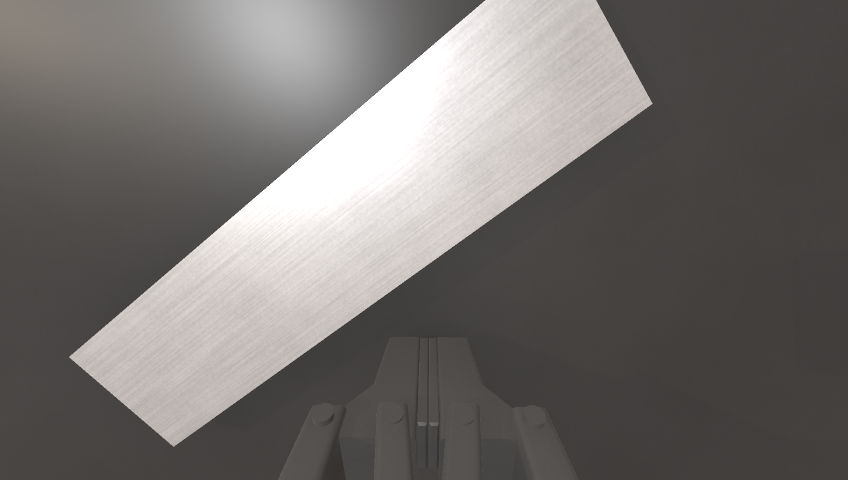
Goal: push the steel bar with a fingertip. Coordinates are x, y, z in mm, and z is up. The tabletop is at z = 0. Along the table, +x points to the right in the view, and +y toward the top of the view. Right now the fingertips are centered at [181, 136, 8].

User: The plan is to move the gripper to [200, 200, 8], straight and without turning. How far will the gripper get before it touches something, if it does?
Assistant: About 19 mm
